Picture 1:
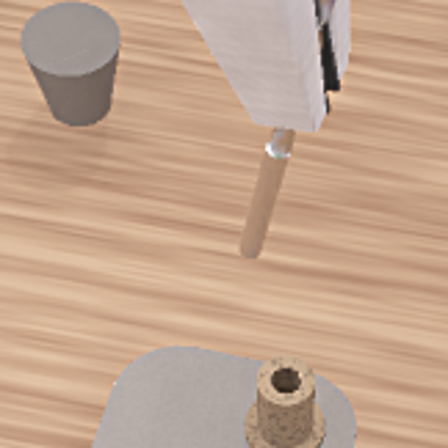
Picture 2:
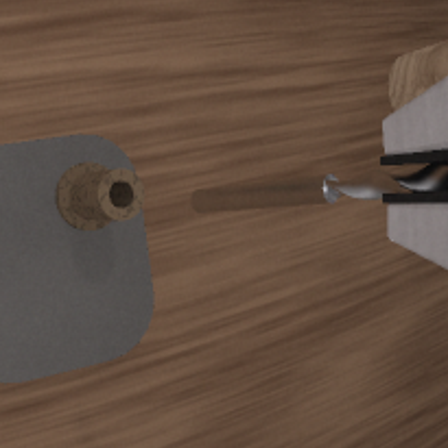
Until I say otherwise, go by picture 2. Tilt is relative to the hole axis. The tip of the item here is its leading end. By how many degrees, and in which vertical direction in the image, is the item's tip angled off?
2° down
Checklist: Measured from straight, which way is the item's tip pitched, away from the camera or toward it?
The tip is pitched 10° toward the camera.
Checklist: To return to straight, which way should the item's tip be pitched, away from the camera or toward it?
The tip should be pitched 10° away from the camera.
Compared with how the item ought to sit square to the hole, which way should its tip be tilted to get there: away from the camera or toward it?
Away from the camera
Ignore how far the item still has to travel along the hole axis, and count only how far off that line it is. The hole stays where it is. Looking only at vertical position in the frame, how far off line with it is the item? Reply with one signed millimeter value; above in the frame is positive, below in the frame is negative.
-1.5 mm
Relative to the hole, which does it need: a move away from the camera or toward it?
away
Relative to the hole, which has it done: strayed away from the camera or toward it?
toward
